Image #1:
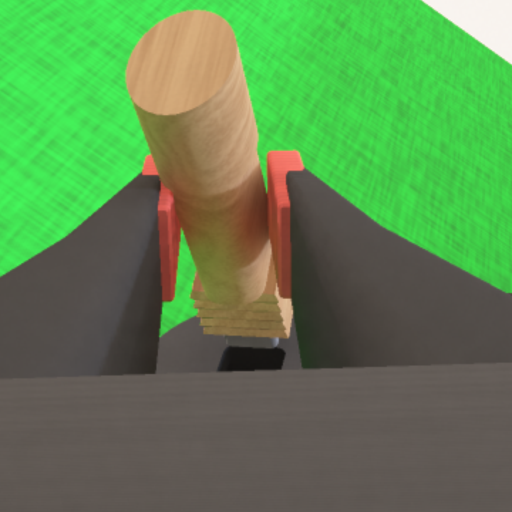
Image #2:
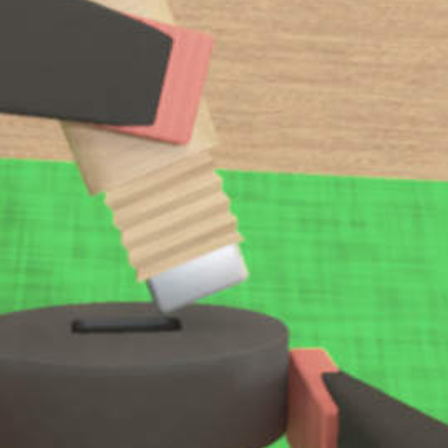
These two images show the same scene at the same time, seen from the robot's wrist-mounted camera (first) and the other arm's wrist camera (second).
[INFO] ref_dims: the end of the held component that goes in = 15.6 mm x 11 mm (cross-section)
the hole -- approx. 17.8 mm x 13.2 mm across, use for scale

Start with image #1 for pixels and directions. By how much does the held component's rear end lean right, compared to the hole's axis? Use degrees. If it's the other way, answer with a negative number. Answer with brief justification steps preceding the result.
Tip at [257, 316]
50 mm back along its center line: [210, 159]
If it were straight, that would be at [235, 98]
The difference has a component of 30.7 px left
At about 5.6 px/mm, that's 30.7 / 5.6 = 5.5 mm
Its rear end leans asin(5.5 / 50) = 6° that way, so its tip points right
Final answer: -6
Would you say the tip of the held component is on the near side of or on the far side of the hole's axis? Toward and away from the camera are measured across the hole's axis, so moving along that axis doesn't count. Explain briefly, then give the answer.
Image #1: tip at [257, 316], hole at [248, 373]
Image #2: tip at [202, 292], hole at [126, 325]
Let g be the gap along the axis, d the offset away from image #1's camera, and s the offset to the right in image #1
s ≈ 3.2 mm
In image #1 it looks 11.4 mm out along the axis: 0.78 g + 0.63 d - 0.01 s = 11.4
In image #2 it looks 12.4 mm across the axis (right is positive): 0.96 d + 0.28 s = 12.4
Solving: g = 5.0 mm, d = 12.0 mm
Final answer: Far side
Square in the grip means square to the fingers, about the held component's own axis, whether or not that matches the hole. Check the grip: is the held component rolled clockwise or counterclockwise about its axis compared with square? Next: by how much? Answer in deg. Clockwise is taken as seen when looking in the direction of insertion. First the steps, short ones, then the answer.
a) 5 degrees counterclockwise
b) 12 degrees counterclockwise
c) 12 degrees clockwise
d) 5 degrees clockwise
Across its tip, its midline runs from [233, 315] to [281, 318]
Square in the fingers, that would run from [233, 320] to [282, 313]
So it's rolled about 12° clockwise
Final answer: c
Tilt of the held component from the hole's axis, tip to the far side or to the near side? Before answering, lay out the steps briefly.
If it were straight, the held component would be seen about 54° from end-on
It's seen about 34° from end-on
Its rear end leans 54 - 34 = 20° to the near side, so its tip points to the far side
Final answer: Far side
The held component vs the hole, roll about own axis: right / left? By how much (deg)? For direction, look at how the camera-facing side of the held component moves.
0 degrees
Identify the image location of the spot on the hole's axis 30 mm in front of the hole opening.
[234, 248]
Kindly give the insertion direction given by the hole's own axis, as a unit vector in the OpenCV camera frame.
[0.09, 0.85, 0.52]
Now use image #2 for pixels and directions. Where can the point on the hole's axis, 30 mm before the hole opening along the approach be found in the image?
[122, 135]
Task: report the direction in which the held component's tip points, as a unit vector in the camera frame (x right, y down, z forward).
[0.38, 0.89, 0.24]
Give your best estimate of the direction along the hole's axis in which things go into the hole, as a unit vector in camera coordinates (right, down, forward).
[0.02, 0.96, 0.27]
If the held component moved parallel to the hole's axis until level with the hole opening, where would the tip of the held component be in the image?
[202, 323]
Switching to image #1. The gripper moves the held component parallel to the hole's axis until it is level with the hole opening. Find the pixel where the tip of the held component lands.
[259, 335]
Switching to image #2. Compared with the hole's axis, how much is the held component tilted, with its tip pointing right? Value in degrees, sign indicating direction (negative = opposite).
21
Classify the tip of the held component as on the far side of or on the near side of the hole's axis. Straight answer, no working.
Far side
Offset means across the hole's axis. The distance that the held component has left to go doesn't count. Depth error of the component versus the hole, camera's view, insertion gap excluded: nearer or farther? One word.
farther
